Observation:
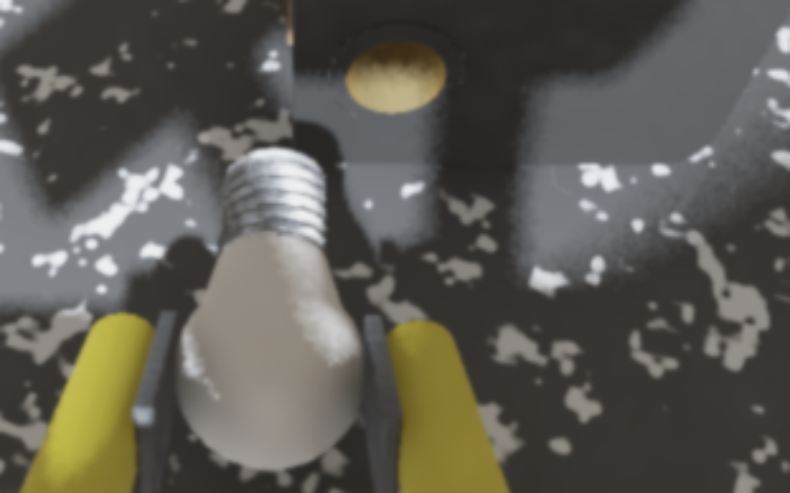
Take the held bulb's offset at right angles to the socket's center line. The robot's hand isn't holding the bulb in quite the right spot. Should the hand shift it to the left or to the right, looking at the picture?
It should shift it to the right.
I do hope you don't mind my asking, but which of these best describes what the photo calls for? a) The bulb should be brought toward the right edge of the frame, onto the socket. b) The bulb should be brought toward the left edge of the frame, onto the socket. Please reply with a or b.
a
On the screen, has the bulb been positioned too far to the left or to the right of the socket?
It has been positioned too far to the left.
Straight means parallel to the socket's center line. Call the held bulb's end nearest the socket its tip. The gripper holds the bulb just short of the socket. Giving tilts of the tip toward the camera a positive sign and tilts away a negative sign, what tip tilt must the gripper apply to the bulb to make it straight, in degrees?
-3°
